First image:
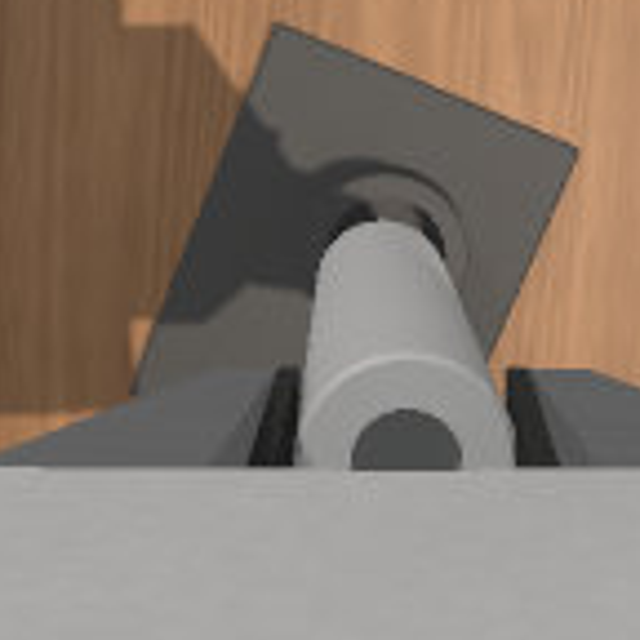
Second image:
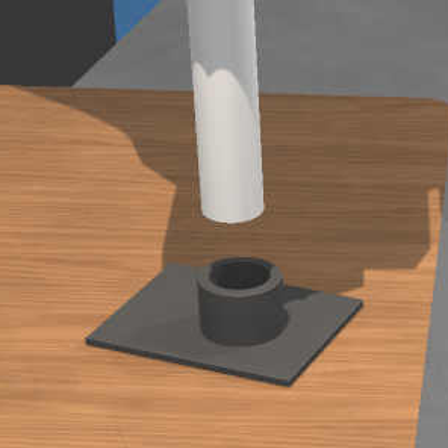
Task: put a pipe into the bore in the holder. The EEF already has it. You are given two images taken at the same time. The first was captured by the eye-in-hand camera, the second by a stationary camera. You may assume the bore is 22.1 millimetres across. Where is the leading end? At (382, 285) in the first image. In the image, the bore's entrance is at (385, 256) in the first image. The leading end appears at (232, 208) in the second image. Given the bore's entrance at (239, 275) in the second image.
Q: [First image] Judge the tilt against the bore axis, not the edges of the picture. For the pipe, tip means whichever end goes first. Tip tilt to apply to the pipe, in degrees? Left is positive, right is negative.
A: -2°
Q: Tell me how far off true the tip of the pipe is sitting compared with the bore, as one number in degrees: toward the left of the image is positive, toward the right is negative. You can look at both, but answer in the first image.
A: 2°
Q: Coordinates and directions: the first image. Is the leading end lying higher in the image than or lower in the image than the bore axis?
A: lower
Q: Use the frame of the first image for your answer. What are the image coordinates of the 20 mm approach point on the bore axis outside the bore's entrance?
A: (384, 273)
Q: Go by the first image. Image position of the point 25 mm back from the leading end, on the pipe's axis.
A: (385, 311)
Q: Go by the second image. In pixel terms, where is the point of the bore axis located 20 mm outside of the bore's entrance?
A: (237, 224)
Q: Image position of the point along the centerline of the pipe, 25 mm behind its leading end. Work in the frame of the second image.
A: (228, 143)
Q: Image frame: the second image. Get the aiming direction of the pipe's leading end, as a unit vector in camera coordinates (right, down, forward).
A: [-0.02, 0.82, 0.57]
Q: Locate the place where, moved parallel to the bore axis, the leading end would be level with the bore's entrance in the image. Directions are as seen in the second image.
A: (236, 275)
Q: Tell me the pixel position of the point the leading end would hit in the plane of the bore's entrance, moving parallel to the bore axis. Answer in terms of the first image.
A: (384, 263)
